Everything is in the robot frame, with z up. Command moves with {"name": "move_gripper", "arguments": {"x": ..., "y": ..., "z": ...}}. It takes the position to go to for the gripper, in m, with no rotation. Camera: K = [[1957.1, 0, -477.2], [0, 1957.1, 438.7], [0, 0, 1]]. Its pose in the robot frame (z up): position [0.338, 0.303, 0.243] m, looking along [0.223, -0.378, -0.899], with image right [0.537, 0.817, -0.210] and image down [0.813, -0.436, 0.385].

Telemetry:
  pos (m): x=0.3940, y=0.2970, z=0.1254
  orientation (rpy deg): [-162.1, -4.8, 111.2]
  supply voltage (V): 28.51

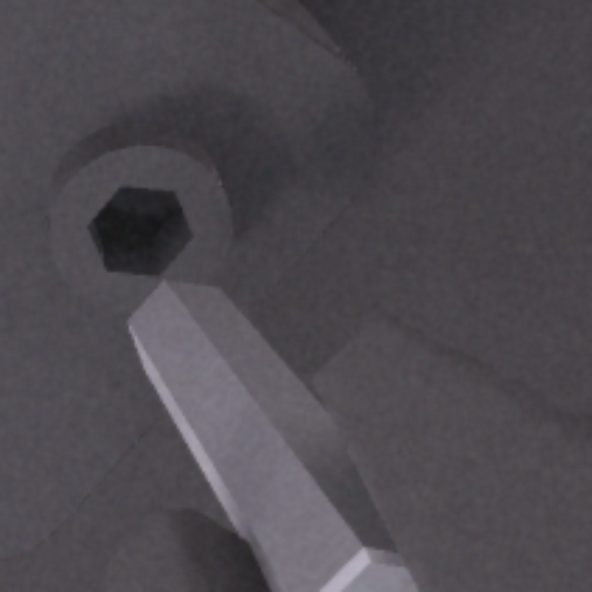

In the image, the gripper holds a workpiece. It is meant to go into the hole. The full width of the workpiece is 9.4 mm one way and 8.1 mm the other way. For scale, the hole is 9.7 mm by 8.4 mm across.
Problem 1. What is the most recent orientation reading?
[-162.1, -4.8, 111.2]
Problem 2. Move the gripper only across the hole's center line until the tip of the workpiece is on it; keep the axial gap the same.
{"name": "move_gripper", "arguments": {"x": 0.3890, "y": 0.2969, "z": 0.1254}}
